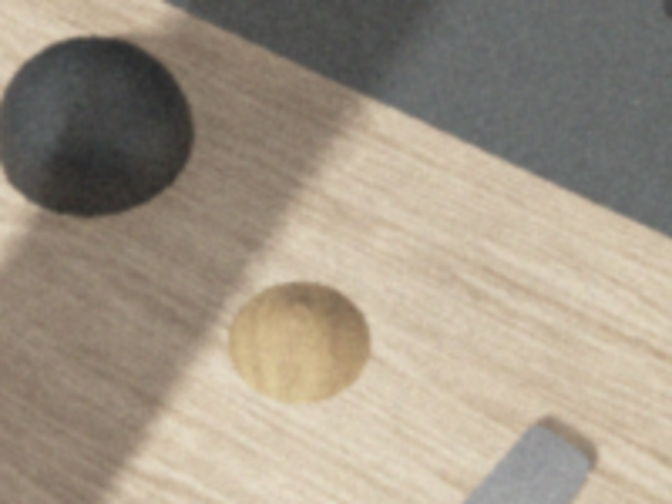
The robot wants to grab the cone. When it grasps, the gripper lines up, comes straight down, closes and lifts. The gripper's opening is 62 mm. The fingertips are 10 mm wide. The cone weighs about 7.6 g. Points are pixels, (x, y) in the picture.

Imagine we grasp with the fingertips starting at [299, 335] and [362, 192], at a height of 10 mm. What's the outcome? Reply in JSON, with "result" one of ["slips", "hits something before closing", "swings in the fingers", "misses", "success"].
{"result": "hits something before closing"}
